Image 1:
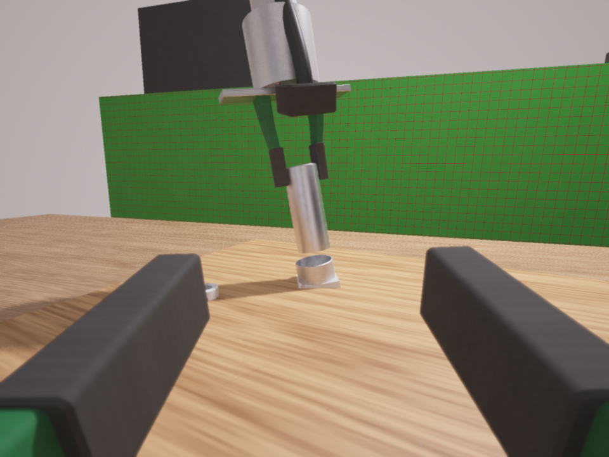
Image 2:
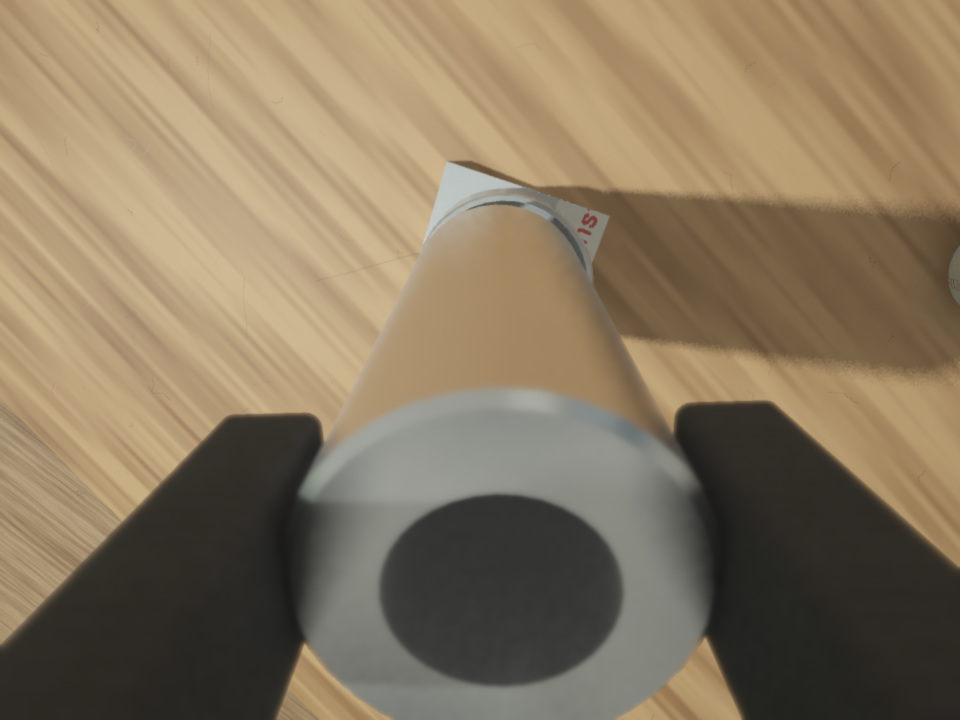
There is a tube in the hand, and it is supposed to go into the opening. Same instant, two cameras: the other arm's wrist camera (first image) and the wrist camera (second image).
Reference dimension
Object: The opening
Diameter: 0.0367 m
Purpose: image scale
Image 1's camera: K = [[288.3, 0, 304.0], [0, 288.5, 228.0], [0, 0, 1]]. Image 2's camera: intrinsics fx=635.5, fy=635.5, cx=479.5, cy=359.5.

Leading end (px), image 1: (314, 249)
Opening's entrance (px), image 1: (313, 260)
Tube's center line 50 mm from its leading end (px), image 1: (305, 201)
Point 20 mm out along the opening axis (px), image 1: (311, 242)
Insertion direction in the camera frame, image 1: [0.16, 0.97, 0.19]
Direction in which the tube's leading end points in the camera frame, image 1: [0.17, 0.98, 0.12]
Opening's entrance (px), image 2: (503, 286)
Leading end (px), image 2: (497, 291)
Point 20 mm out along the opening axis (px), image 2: (506, 307)
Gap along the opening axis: 12 mm
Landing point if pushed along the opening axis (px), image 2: (496, 279)
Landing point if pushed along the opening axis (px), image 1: (315, 260)

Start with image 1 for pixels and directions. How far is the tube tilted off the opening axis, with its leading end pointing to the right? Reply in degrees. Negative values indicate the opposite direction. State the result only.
1

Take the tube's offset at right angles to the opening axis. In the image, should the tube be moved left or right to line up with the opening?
Left

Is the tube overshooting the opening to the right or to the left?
right

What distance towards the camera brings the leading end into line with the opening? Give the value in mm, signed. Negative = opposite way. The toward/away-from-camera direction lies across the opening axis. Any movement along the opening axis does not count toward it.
-1

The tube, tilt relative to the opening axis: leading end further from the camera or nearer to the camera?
Nearer

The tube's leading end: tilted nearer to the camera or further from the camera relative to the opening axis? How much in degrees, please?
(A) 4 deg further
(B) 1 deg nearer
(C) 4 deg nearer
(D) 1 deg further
C
